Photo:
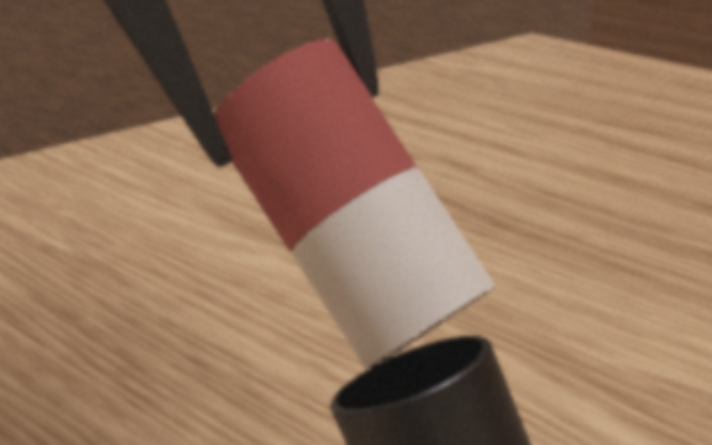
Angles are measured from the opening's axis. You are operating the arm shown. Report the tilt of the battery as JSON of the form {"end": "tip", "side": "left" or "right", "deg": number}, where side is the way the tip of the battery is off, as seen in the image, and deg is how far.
{"end": "tip", "side": "right", "deg": 10}
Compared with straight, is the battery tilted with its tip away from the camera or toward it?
It's tilted with its tip toward the camera.
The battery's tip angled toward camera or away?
toward
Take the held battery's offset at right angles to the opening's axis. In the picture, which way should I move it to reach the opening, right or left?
left
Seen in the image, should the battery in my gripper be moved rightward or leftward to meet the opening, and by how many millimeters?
Leftward, 6 mm
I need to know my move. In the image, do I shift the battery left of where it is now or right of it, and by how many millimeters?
Left of it, 6 mm
